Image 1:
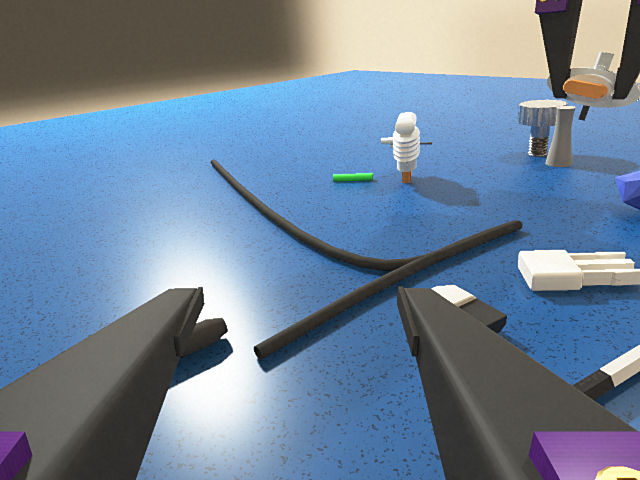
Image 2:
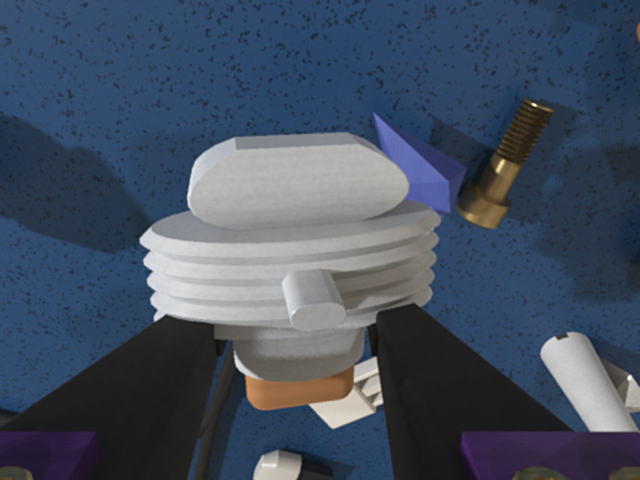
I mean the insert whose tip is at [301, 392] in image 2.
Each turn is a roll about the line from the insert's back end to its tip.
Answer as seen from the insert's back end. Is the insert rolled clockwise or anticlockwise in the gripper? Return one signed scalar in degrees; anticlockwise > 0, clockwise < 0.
11
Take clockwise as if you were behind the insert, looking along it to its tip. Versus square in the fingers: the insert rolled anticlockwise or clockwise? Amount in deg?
anticlockwise, 11°
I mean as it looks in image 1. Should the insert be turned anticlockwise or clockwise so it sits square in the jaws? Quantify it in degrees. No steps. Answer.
anticlockwise, 11°
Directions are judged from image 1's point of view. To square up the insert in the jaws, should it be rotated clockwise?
no
